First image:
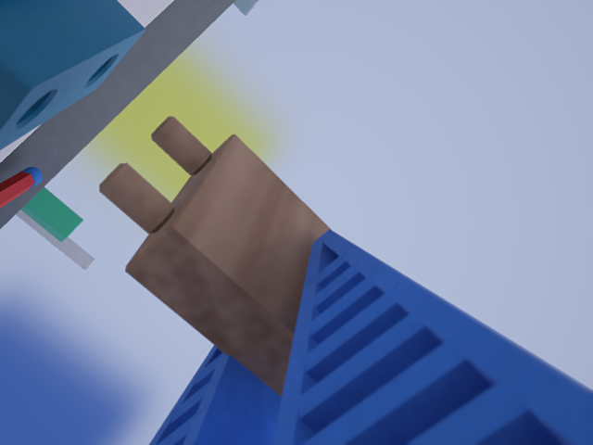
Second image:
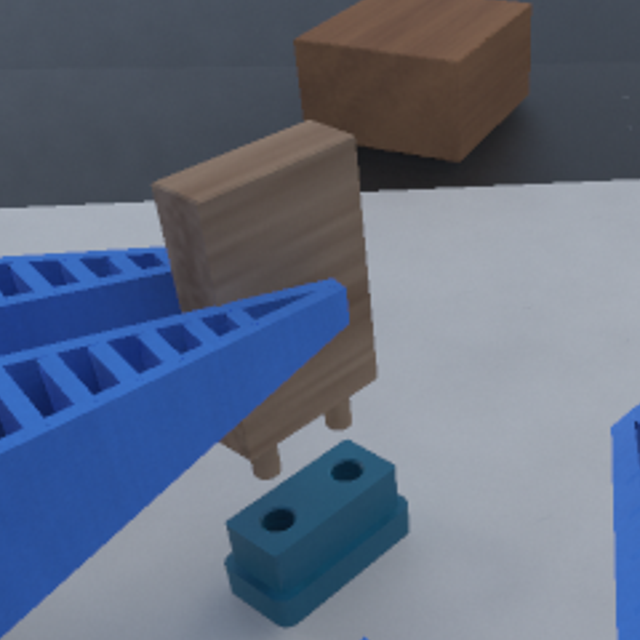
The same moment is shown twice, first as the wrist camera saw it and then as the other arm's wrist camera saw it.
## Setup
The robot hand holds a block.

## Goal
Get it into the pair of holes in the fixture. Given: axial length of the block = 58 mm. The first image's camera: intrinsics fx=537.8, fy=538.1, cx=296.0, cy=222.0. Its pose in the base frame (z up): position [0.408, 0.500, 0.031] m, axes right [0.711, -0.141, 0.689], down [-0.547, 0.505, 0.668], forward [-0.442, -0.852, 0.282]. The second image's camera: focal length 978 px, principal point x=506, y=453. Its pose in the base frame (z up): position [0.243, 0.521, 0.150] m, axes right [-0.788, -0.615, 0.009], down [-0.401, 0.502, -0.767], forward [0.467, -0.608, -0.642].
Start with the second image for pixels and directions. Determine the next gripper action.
It's lined up and straight, so guide it straight in.
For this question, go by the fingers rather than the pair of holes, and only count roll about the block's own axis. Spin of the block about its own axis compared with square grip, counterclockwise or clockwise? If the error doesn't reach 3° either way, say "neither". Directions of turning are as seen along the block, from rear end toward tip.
Counterclockwise
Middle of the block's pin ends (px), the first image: x=137, y=147
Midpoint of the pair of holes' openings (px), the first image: x=72, y=88
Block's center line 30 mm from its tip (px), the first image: x=279, y=277
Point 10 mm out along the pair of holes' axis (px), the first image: x=127, y=138
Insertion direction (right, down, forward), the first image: [-0.69, -0.67, -0.28]
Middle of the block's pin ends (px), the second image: x=304, y=448
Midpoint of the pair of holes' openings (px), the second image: x=313, y=493
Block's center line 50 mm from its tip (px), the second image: x=265, y=206
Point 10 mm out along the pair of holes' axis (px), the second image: x=307, y=455
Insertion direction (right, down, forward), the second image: [-0.01, 0.77, 0.64]
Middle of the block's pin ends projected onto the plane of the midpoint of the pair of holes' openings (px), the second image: x=312, y=493
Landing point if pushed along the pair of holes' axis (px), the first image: x=72, y=87
